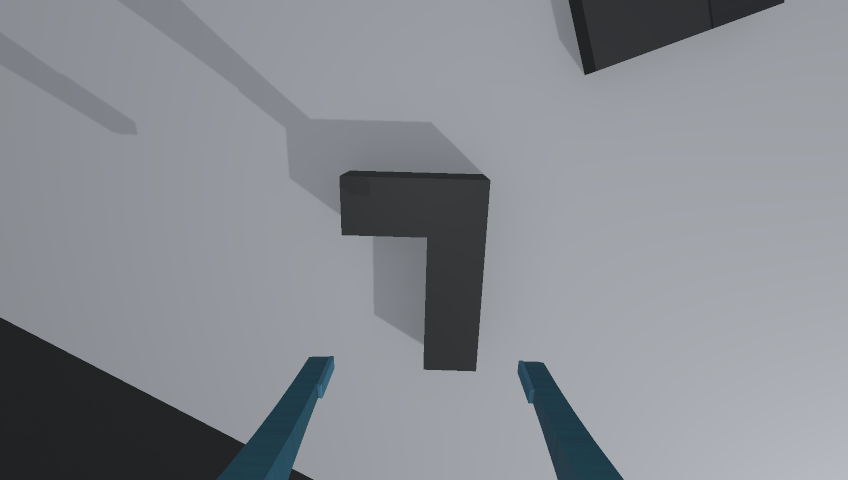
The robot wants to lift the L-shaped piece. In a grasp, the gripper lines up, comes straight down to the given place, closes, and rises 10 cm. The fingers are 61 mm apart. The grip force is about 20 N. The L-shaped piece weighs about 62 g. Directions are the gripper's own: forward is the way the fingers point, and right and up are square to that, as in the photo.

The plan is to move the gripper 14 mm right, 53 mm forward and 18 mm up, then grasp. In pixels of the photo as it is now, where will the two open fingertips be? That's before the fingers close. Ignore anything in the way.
(391, 258) and (525, 261)

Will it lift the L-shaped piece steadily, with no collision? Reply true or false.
true

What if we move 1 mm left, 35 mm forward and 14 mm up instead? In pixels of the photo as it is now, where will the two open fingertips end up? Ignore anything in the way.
(350, 282) and (499, 285)

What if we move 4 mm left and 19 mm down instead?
(327, 407) and (502, 412)

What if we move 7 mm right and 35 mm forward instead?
(371, 313) and (516, 316)

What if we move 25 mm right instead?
(408, 363) and (592, 368)
